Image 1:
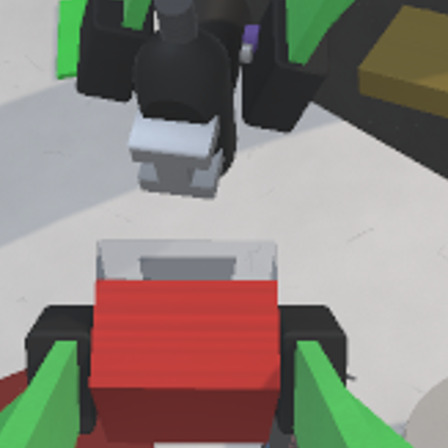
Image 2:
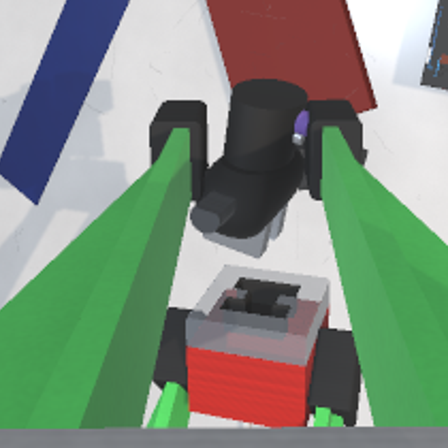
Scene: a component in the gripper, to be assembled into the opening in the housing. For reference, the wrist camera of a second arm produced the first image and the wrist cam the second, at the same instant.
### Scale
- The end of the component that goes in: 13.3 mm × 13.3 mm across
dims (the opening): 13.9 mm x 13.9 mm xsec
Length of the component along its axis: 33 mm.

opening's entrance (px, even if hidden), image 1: [188, 279]
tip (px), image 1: [172, 175]
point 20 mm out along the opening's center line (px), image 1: [189, 175]
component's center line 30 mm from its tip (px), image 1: [208, 31]
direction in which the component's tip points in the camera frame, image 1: [-0.21, 0.92, -0.34]
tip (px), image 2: [242, 236]
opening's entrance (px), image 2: [261, 296]
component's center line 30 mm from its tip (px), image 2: [267, 108]
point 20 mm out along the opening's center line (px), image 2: [261, 216]
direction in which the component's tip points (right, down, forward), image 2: [-0.17, 0.91, 0.38]
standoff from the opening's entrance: 16.9 mm
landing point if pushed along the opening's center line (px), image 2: [243, 305]
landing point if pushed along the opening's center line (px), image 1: [170, 265]
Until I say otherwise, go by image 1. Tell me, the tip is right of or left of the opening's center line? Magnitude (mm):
left, 2.9 mm
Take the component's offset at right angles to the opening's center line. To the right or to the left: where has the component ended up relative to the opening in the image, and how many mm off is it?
To the left, 2.9 mm
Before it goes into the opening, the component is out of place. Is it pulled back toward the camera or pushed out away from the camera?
Pulled back
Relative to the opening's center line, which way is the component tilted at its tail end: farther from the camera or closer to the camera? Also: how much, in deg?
closer, 3°
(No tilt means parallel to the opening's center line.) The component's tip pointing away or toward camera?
away
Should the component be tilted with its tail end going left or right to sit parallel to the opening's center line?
left
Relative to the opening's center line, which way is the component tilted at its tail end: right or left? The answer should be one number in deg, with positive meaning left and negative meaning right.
-11
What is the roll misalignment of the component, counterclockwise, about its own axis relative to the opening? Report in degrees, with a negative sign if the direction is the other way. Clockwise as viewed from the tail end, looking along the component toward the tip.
-5
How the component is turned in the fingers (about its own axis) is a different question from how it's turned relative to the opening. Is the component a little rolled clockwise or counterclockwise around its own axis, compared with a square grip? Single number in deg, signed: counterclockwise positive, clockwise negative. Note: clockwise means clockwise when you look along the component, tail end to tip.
-23
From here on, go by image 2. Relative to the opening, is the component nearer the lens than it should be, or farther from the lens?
Nearer
